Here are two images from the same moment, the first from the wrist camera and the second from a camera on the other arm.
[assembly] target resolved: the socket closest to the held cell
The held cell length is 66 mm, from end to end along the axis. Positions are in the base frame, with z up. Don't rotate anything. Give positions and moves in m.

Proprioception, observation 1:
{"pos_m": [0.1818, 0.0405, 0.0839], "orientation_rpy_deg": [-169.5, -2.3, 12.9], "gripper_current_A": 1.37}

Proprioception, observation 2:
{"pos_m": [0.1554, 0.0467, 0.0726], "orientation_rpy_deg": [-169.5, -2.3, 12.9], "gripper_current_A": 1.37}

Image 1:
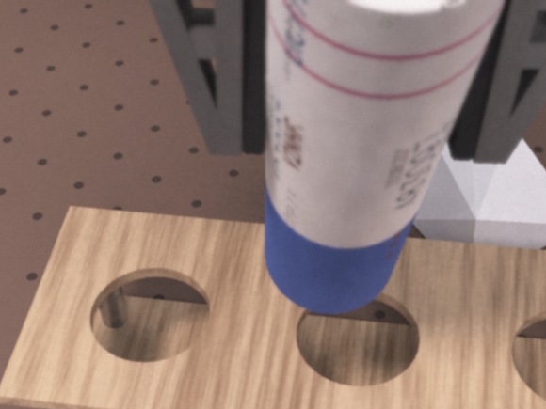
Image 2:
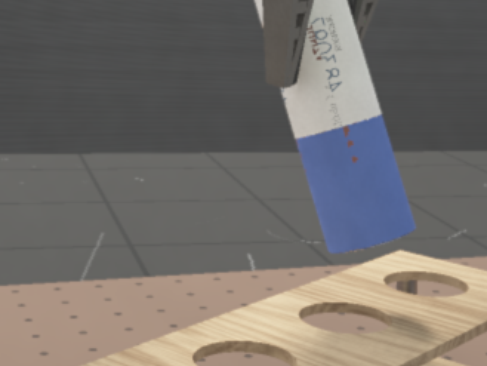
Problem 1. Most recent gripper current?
1.37 A
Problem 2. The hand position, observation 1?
[0.1818, 0.0405, 0.0839]
